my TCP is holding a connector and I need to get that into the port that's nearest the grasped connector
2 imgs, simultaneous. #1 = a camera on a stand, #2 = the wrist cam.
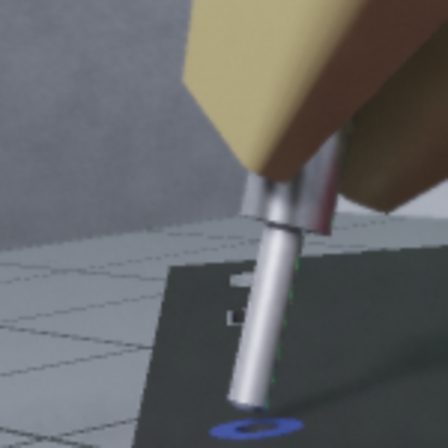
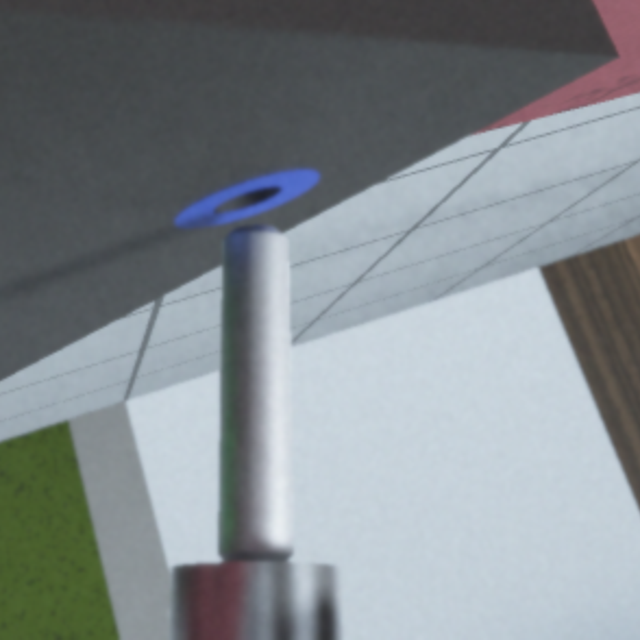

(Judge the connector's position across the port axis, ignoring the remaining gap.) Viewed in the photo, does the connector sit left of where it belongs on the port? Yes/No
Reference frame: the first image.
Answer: Yes
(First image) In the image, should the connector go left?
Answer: No
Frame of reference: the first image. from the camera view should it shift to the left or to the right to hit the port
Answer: to the right
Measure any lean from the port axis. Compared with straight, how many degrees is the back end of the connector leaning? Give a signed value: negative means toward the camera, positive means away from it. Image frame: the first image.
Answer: +8°
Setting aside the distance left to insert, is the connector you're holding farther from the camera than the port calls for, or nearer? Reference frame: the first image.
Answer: Farther
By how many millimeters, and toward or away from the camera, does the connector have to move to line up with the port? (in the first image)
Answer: 0.8 mm toward the camera.
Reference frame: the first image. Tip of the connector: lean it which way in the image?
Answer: Right
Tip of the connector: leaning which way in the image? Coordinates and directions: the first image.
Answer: Left
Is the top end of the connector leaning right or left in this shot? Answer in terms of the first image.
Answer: Right.
